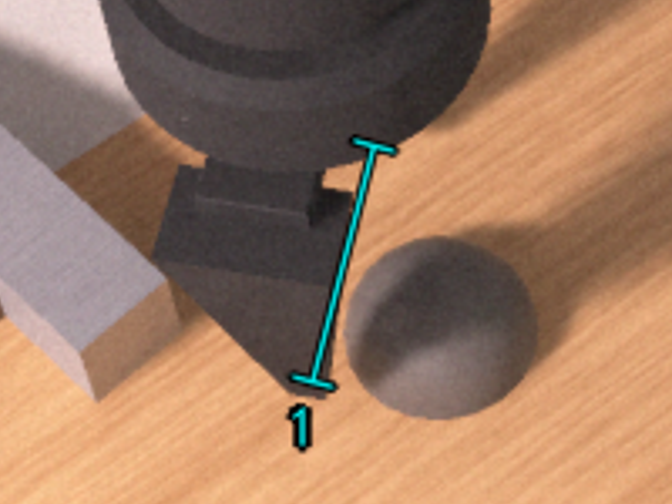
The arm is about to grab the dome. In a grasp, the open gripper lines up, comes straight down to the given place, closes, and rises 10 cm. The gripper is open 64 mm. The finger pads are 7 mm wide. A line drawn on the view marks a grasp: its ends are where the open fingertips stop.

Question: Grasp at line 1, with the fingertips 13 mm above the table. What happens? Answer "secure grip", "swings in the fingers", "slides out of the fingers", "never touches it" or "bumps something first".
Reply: never touches it
